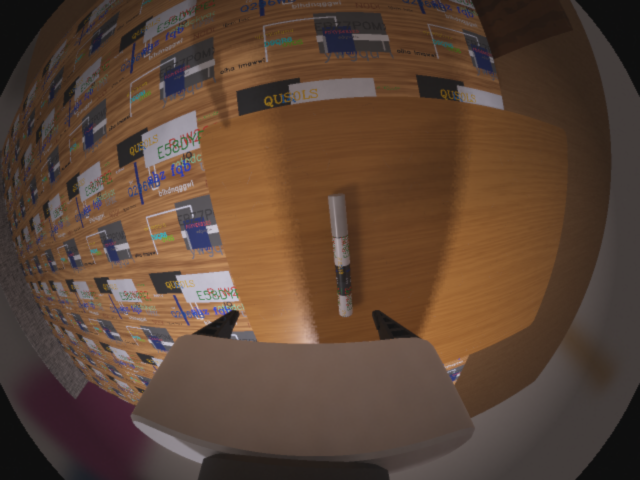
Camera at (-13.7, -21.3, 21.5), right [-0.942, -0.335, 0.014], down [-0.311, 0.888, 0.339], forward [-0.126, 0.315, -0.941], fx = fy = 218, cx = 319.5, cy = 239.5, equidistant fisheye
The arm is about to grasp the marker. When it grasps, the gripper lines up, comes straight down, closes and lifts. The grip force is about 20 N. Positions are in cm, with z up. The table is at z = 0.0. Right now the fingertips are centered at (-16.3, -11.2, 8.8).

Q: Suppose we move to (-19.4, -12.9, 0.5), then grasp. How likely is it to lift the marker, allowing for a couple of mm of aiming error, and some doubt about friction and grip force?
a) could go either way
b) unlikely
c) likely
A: c

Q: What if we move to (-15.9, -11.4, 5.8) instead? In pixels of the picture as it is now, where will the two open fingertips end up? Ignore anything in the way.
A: (245, 287) and (361, 287)

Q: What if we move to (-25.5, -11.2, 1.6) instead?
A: (341, 294) and (424, 289)

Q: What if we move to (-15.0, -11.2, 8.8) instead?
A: (223, 306) and (356, 308)

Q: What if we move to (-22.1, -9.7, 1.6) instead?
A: (307, 296) and (396, 293)

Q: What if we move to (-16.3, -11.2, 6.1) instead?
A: (248, 293) and (365, 292)

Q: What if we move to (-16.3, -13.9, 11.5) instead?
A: (233, 306) and (400, 304)

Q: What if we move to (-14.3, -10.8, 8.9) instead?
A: (214, 307) and (345, 311)

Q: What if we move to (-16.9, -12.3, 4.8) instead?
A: (260, 277) and (373, 276)
